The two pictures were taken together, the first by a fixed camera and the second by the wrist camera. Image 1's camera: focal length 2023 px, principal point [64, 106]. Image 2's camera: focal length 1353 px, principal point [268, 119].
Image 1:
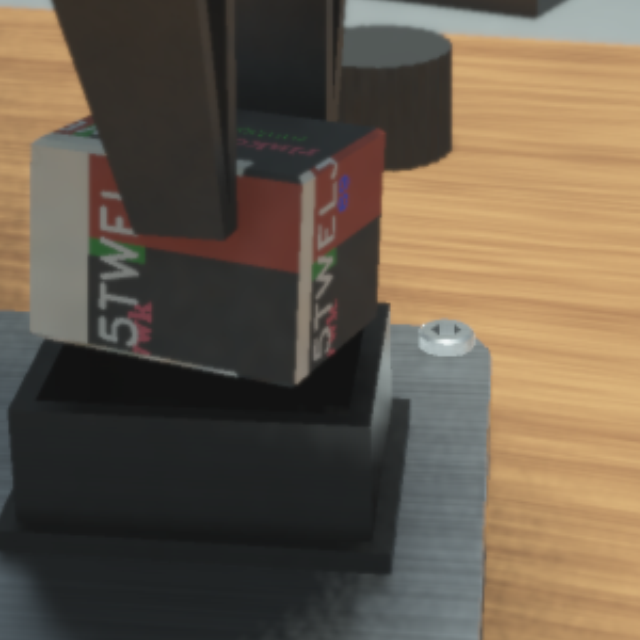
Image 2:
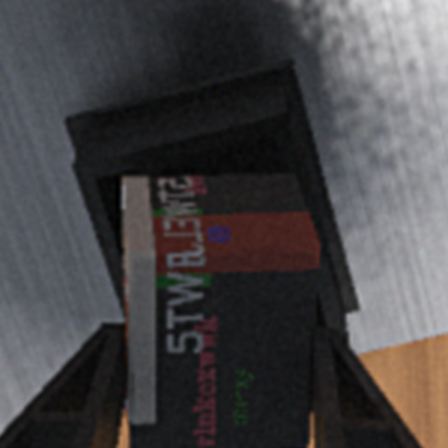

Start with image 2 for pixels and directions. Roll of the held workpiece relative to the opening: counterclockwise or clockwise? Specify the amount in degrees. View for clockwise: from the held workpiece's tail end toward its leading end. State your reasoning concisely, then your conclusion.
Across its leading end, its midline runs from [128, 276] to [286, 271]
Matched to the opening, that would run from [131, 295] to [283, 251]
So it's rolled about 16° clockwise
Final answer: Clockwise, 16°
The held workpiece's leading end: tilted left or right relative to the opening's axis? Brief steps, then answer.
Leading end at [208, 273]
20 mm back along its center line: [221, 354]
If it were straight, that would be at [204, 352]
The difference has a component of 17.2 px right
At about 8.35 px/mm, that's 17.2 / 8.35 = 2.1 mm
Its tail end leans asin(2.1 / 20) = 6° that way, so its leading end points left
Final answer: Left
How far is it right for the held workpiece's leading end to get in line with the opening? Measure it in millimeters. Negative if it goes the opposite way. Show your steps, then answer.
Leading end at [208, 273], opening at [215, 259]
Gap along the axis ≈ 3.3 mm
Pushed straight in, it lands at [208, 262]
Its miss has a component of 6.8 px left
Scale that way ≈ 7.37 px/mm
Offset = 6.8 / 7.37 = 0.9 mm
Final answer: 0.9
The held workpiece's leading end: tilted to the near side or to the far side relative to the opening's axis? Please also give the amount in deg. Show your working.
Leading end at [208, 273]
20 mm back along its center line: [221, 354]
If it were straight, that would be at [204, 352]
The difference has a component of 2.6 px to the far side
At about 7.25 px/mm, that's 2.6 / 7.25 = 0.4 mm
Its tail end leans asin(0.4 / 20) = 1° that way, so its leading end points to the near side
Final answer: Near side, 1°
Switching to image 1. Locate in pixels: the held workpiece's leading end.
[205, 329]
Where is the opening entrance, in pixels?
[207, 354]
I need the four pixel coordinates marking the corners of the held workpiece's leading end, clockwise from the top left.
[37, 336], [130, 279], [369, 322], [291, 387]
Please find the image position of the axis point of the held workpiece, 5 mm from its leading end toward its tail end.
[206, 283]
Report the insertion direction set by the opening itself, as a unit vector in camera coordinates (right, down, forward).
[0.06, 0.95, 0.32]
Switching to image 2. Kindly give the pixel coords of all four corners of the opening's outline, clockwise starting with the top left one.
[94, 178], [273, 133], [330, 336], [161, 377]
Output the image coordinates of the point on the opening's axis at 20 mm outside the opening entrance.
[212, 335]
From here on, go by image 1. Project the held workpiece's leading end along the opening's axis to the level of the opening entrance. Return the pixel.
[206, 358]
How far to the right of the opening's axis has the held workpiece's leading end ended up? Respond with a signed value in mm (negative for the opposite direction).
-0.1
